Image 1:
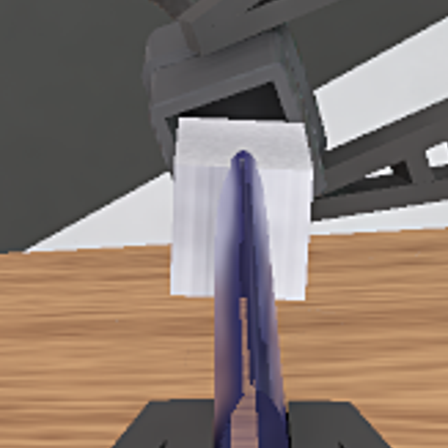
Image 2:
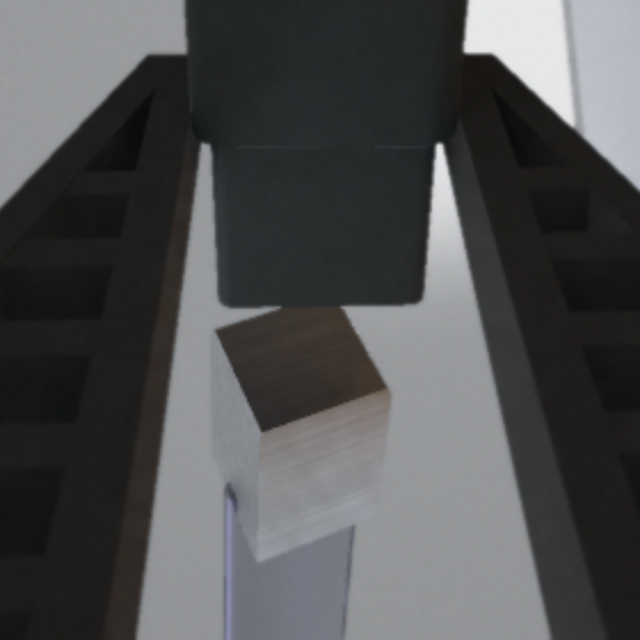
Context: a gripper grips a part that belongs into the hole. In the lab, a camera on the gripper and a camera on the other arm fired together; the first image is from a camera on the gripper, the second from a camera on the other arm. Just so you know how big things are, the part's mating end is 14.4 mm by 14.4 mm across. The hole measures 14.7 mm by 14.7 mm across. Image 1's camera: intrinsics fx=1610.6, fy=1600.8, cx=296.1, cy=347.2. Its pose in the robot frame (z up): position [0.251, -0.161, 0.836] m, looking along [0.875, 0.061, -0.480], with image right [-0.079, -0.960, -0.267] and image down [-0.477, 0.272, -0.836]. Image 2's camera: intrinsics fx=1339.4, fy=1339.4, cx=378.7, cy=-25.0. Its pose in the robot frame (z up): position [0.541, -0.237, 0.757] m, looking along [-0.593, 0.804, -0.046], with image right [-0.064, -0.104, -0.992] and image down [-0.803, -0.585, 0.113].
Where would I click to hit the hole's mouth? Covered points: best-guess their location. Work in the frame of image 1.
(238, 151)
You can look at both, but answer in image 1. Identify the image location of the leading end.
(238, 178)
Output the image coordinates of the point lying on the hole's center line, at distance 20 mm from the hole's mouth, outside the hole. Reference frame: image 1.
(241, 198)
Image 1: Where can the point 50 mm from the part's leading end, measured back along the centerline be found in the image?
(244, 326)
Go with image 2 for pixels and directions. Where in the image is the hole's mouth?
(320, 232)
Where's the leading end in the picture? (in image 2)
(299, 358)
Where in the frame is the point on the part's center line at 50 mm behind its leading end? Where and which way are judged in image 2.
(287, 616)
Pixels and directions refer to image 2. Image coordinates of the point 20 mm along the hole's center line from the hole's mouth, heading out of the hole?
(317, 366)
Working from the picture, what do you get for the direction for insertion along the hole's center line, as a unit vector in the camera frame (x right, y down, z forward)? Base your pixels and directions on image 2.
[0.04, -0.81, -0.58]
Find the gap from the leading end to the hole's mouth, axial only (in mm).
18.2 mm
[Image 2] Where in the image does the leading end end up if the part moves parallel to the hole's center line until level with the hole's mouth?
(300, 235)
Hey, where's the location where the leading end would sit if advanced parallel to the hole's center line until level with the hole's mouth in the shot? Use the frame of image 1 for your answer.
(235, 137)
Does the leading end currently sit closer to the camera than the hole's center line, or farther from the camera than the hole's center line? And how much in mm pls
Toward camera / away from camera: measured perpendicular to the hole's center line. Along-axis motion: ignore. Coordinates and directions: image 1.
closer, 1.9 mm
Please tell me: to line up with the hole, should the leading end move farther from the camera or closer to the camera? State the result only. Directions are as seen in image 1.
farther
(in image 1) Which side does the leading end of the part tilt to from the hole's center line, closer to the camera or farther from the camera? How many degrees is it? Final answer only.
farther, 1°
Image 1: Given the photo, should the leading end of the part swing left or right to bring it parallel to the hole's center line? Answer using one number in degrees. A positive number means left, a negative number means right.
0
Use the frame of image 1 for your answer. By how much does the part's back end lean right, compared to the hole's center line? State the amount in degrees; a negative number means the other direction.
0
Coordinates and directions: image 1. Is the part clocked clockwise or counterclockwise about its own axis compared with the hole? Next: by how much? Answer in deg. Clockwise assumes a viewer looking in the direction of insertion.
clockwise, 22°
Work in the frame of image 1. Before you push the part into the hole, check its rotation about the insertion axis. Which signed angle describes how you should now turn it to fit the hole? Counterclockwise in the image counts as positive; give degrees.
+22°
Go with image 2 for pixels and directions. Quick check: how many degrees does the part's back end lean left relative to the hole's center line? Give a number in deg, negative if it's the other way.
1
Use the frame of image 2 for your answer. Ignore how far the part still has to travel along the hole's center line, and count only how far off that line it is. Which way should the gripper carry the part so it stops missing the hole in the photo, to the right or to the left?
It should carry it to the right.
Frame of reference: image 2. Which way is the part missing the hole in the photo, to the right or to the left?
It's missing it to the left.
